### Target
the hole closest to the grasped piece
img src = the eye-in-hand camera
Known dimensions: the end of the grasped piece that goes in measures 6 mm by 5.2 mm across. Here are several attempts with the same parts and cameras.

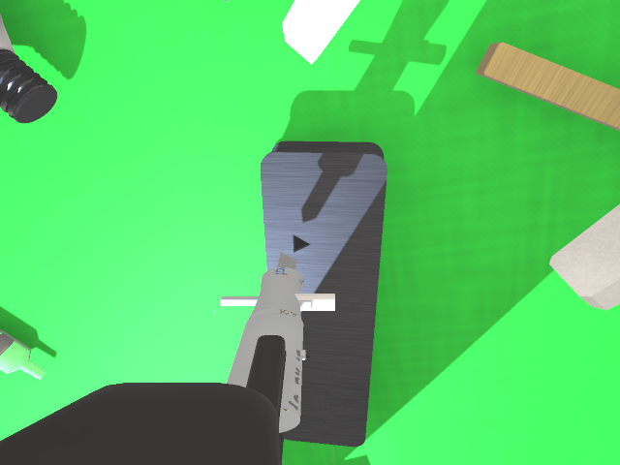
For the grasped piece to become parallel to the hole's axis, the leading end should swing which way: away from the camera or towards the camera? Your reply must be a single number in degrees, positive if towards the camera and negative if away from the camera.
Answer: 11
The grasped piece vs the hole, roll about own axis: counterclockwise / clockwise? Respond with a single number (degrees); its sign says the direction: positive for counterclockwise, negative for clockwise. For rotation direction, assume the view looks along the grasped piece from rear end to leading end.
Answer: 0
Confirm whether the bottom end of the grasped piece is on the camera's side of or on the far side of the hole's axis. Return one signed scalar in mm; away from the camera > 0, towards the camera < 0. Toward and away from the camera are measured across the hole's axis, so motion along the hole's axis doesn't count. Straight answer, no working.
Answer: 1.1
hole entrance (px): [299, 243]
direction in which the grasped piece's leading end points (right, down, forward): [0.00, -0.28, 0.96]

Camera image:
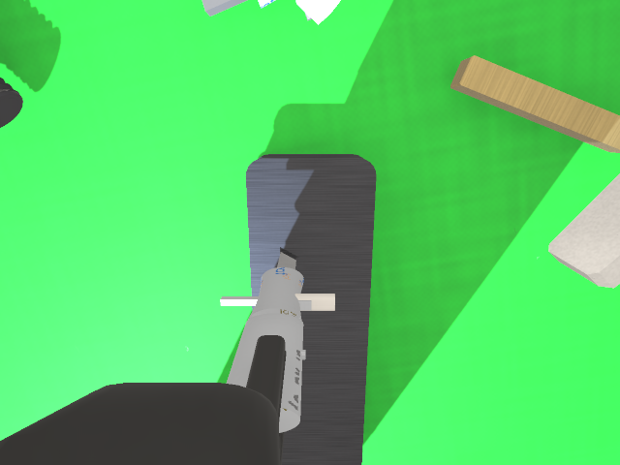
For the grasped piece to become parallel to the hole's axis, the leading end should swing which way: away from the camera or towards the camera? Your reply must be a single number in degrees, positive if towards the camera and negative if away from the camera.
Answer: 0
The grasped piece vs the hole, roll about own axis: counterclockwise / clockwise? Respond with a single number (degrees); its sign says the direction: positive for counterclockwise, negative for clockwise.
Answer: 0
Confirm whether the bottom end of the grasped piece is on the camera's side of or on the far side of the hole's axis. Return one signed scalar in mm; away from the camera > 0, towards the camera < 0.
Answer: 0.0
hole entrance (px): [286, 257]
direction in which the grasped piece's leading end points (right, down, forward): [0.00, -0.28, 0.96]

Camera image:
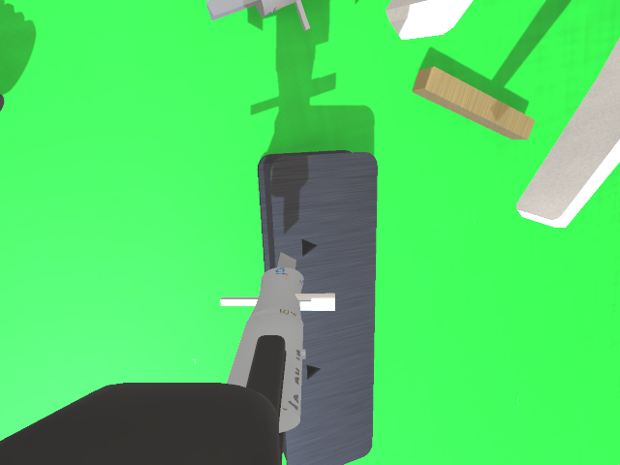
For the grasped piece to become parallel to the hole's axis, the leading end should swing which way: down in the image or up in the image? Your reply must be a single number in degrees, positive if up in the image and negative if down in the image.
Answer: -1
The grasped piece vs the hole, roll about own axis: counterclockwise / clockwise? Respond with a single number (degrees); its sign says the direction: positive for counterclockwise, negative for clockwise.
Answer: -1
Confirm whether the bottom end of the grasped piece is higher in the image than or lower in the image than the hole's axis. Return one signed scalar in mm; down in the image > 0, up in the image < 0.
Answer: 0.3
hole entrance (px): [307, 246]
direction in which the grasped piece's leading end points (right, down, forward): [0.00, -0.28, 0.96]

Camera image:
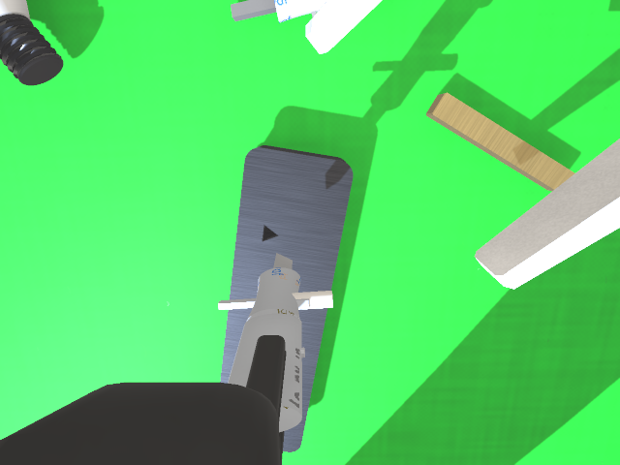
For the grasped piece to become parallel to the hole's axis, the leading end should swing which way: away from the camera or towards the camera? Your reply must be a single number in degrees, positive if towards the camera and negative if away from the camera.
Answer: 1
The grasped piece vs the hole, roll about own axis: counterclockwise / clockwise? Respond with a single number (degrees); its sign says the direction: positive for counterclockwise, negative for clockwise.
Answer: 13
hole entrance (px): [268, 234]
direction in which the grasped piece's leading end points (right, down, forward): [-0.02, -0.27, 0.96]

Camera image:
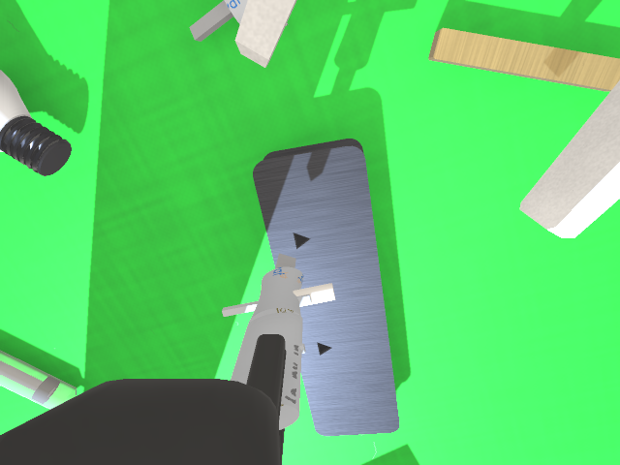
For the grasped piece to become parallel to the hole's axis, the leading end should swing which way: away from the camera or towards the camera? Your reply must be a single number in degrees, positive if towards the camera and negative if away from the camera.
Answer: 8
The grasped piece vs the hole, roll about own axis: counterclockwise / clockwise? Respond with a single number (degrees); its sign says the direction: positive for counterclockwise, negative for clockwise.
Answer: 2
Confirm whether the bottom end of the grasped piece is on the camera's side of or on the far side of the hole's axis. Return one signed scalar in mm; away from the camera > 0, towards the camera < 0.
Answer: -2.2
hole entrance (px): [300, 240]
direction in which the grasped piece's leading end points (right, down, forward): [0.00, -0.28, 0.96]

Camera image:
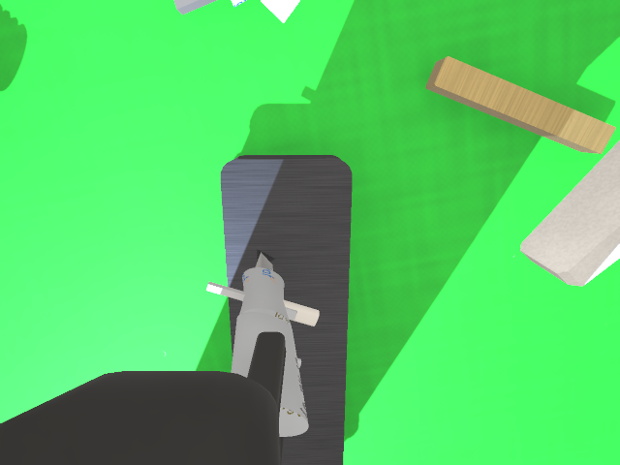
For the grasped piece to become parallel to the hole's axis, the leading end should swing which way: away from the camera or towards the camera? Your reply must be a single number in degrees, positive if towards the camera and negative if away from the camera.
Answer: 2
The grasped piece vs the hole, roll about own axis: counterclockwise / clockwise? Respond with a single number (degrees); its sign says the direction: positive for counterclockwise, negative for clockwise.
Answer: -22
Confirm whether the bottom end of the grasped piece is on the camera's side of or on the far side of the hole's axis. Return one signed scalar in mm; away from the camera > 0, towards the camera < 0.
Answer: 0.1
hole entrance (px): [263, 259]
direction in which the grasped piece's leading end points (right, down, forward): [-0.13, -0.27, 0.95]

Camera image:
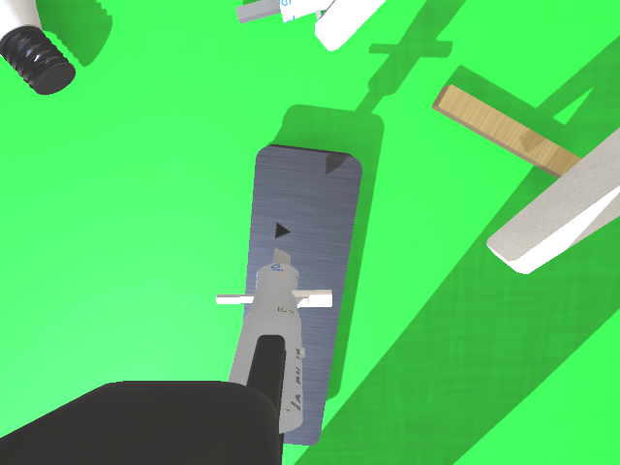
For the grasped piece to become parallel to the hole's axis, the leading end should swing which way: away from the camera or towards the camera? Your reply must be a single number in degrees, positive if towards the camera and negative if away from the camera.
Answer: -1
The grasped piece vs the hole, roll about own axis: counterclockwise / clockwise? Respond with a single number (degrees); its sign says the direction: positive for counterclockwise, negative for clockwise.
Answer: 7
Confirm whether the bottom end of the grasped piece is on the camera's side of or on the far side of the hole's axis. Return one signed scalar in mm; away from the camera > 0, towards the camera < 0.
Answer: -0.5
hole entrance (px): [280, 231]
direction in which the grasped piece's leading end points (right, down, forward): [-0.03, -0.30, 0.95]

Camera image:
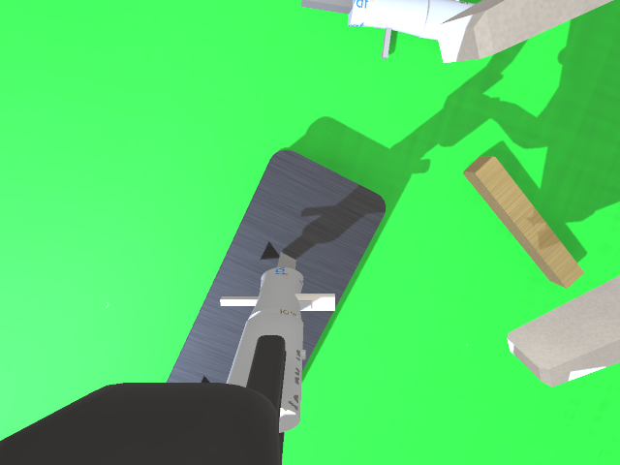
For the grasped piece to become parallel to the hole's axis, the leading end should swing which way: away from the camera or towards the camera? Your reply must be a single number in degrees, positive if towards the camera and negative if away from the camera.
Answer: -3
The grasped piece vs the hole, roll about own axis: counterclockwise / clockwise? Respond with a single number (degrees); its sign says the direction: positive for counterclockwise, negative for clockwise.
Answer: 27
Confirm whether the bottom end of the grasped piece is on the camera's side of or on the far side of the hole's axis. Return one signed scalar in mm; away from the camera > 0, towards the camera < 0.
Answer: 3.1
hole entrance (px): [270, 252]
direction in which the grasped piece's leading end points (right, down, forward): [0.00, -0.28, 0.96]
